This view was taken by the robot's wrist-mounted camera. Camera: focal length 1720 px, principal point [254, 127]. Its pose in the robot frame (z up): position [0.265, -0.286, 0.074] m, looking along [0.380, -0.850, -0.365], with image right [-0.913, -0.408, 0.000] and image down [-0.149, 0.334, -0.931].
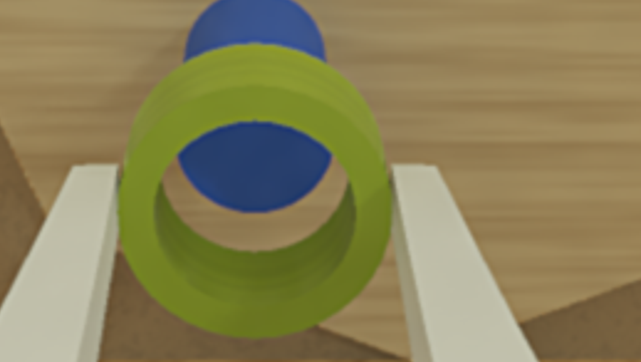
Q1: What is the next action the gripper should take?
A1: It's lined up and straight, so slide it straight on.

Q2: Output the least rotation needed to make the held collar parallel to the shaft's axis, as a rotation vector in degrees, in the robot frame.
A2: [0, 0, 0]
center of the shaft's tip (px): [254, 140]
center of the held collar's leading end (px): [254, 165]
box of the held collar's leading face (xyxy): [126, 43, 382, 280]
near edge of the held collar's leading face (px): [254, 42]
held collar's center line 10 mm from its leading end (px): [254, 205]
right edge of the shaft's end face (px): [334, 140]
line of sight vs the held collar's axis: 23 deg
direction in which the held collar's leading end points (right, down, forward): [0.00, -0.37, 0.93]
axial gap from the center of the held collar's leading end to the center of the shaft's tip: 6.7 mm
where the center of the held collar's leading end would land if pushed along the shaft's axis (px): [254, 140]
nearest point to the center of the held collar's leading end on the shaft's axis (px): [254, 165]
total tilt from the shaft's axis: 0 deg
